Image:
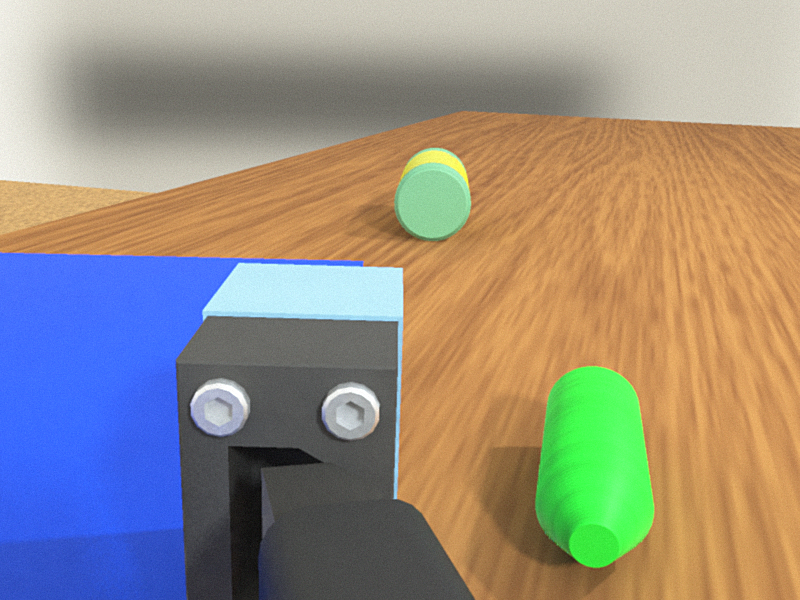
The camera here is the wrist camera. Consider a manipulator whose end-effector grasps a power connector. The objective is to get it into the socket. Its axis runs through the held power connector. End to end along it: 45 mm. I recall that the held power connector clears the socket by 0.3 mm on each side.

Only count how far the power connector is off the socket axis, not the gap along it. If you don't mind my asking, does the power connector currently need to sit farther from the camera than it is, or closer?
farther
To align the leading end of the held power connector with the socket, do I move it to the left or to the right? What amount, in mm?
left, 4.4 mm
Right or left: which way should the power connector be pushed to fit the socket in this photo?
It should be pushed to the left.
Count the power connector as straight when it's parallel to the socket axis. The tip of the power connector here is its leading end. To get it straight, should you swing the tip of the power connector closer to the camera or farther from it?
closer
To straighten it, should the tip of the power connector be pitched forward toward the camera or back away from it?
The tip should be pitched forward toward the camera.
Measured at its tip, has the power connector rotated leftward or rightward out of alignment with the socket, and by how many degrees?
Leftward, 14°
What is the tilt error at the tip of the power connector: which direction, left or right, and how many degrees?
Left, 14°
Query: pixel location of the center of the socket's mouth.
[287, 529]
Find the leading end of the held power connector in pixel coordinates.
[319, 547]
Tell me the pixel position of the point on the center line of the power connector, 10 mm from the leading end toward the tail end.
[334, 592]
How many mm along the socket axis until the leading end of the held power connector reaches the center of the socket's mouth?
4.2 mm
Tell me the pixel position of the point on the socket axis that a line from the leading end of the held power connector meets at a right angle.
[282, 548]
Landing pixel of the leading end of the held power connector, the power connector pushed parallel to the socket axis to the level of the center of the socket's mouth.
[322, 528]
